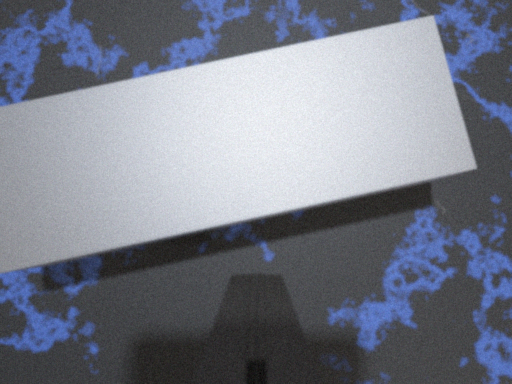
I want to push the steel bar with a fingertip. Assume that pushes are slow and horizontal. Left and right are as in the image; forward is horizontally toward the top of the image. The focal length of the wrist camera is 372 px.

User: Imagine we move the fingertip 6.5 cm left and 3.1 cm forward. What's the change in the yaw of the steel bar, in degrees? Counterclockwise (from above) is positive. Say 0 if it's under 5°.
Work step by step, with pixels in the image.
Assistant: The push goes from [256, 295] to [26, 183].
In the image, it goes mostly left.
The center of mass is at [225, 150]. Projected to the push's height, it's at [224, 146].
The push's line passes below the center of mass.
Pushing left, below the center of mass, turns it clockwise.
Answer: -20
